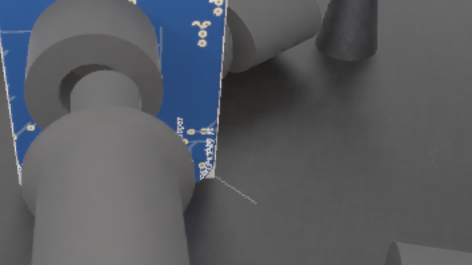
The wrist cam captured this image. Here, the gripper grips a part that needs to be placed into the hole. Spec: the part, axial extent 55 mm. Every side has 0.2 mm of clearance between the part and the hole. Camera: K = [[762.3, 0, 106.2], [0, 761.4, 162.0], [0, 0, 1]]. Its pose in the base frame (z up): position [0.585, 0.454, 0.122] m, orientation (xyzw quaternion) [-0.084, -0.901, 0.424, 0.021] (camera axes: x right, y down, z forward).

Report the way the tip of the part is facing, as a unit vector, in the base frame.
[-0.15, -0.99, 0.00]

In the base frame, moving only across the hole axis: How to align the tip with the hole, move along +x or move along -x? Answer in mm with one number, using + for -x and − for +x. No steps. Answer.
-2.2

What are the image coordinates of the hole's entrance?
(93, 94)

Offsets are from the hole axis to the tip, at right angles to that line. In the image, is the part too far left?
No

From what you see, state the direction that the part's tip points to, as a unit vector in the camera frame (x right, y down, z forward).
[-0.02, -0.64, 0.77]

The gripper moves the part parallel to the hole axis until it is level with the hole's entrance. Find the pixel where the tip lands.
(104, 75)

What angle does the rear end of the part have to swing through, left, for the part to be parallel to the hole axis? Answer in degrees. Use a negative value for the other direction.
0

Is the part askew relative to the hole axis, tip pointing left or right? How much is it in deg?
0 deg

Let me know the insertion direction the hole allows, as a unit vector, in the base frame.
[-0.15, -0.99, 0.00]

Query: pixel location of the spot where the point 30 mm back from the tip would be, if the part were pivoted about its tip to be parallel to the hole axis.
(109, 215)

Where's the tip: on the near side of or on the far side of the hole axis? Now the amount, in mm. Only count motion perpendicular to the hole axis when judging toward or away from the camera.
Near side, 4.3 mm

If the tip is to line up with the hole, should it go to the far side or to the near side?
Far side

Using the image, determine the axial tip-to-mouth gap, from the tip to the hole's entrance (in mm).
7.5 mm

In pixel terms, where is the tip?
(105, 98)

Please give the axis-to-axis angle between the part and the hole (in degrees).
0 deg
